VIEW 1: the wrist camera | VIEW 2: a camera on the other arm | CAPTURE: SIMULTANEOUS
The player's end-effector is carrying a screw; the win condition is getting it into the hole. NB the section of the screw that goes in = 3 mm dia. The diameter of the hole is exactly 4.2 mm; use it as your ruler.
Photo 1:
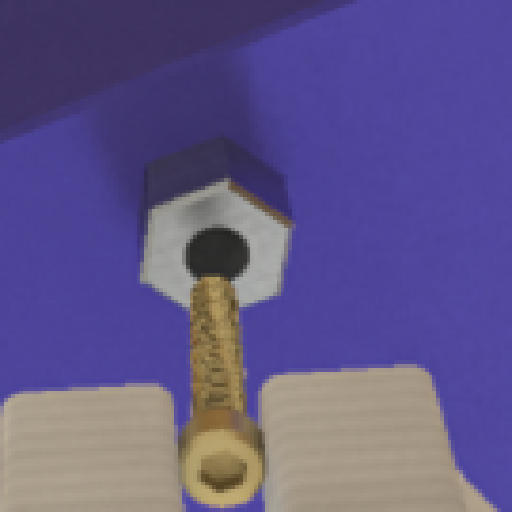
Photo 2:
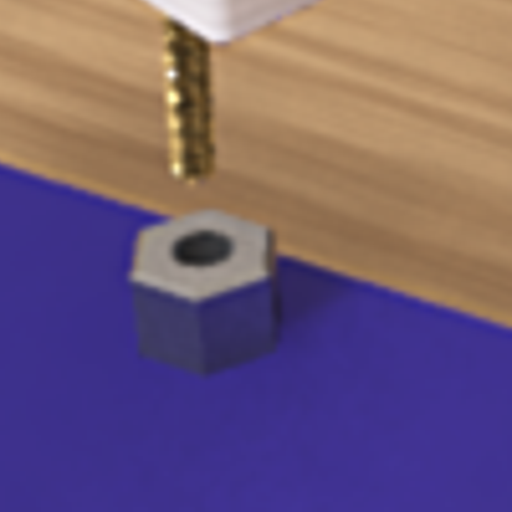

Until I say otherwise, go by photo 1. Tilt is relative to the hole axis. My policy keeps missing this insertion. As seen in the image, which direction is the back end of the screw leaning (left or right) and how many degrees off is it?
Left, 2 degrees
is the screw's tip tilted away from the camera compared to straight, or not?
yes
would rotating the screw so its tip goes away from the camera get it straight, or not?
no
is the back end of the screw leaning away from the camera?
no
